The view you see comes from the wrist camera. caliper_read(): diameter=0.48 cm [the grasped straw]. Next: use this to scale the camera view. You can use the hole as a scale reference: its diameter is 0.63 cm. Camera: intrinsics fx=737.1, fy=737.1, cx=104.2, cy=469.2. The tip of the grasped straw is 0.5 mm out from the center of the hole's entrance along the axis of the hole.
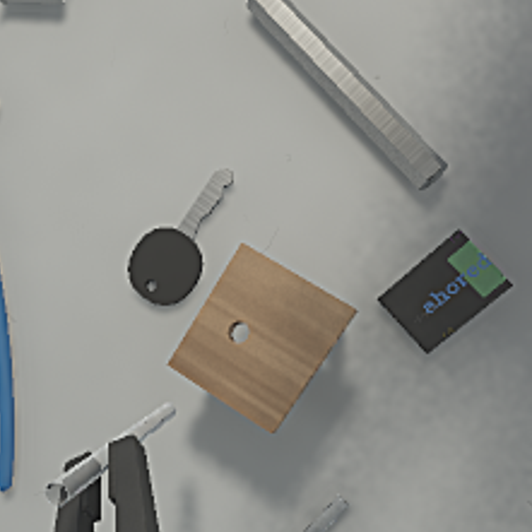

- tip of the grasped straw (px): x=168, y=410
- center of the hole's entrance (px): x=238, y=332
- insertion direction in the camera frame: [0.37, -0.09, 0.92]
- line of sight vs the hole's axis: 12.7 degrees
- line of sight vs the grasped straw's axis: 15.9 degrees
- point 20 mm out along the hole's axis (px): x=223, y=325
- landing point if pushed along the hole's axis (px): x=169, y=410
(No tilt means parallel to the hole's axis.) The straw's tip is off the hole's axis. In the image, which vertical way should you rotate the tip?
Down
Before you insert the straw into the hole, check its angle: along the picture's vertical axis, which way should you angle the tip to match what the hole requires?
Down
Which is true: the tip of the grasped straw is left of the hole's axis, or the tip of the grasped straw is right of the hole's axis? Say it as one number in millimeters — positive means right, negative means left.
-21.0
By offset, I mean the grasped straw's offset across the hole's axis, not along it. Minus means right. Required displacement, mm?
-21.0 mm
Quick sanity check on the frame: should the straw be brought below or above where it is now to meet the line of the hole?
Above
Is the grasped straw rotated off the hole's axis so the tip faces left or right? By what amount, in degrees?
left, 4.0 degrees
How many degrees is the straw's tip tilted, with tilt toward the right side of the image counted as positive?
-4.0°
